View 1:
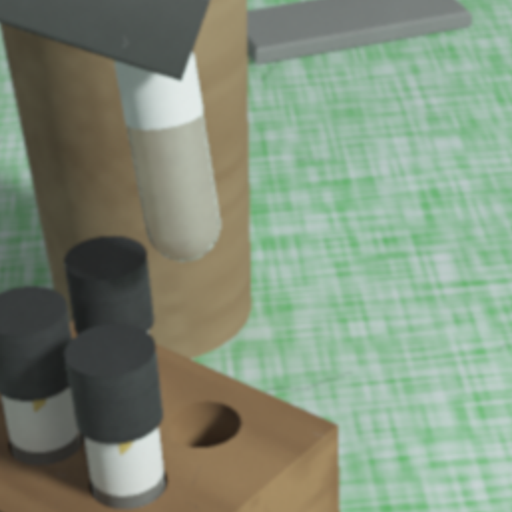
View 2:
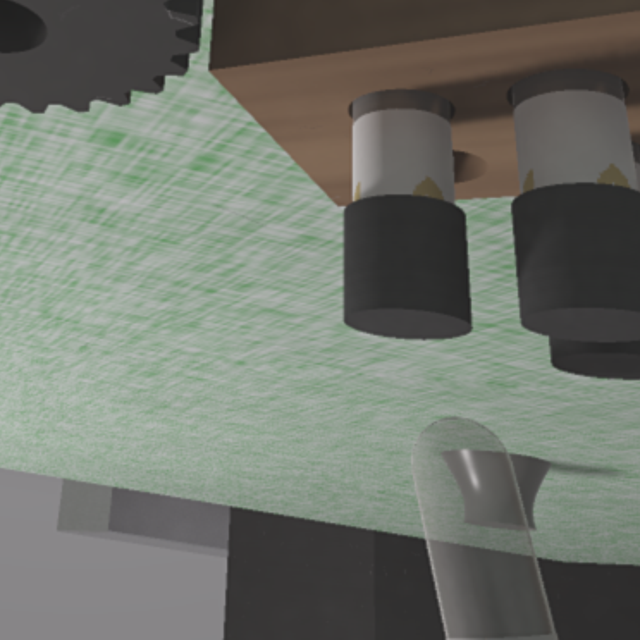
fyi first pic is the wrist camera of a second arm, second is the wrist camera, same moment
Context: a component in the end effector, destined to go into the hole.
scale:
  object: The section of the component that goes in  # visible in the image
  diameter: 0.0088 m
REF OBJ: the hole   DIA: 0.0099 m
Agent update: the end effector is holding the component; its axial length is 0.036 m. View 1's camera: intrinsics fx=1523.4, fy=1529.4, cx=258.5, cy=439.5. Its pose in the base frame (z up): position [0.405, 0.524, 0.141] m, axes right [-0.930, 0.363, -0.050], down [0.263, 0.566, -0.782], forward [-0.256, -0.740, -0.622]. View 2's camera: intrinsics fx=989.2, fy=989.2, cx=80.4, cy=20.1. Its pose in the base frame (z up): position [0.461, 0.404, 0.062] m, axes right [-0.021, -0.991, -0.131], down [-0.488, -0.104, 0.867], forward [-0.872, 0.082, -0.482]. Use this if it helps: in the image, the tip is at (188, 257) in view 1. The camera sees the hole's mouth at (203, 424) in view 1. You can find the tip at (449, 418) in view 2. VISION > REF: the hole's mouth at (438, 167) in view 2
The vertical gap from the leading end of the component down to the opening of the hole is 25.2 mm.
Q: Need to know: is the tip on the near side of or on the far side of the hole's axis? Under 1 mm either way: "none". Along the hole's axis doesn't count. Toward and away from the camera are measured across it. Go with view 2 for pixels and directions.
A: none

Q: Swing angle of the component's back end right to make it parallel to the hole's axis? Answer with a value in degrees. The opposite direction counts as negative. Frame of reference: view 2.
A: -11

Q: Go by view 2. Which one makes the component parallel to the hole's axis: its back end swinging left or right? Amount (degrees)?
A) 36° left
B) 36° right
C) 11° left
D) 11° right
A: C

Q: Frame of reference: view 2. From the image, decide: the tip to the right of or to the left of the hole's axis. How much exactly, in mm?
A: Left, 0.1 mm
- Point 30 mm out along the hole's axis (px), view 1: (185, 222)
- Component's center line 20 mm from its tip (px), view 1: (160, 94)
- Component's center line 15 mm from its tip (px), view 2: (492, 602)
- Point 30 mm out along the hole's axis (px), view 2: (453, 473)
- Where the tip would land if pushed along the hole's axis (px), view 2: (438, 167)
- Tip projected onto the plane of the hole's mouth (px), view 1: (204, 424)

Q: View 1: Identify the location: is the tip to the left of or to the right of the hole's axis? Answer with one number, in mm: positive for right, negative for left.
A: 0.0
